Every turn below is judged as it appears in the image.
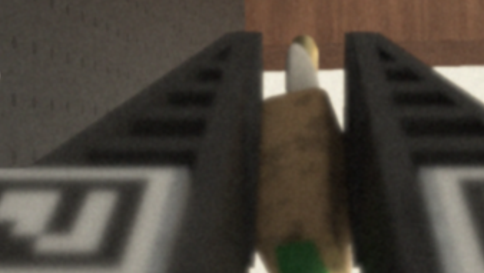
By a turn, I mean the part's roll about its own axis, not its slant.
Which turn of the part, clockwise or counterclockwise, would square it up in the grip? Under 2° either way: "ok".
Clockwise
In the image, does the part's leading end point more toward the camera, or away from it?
Away
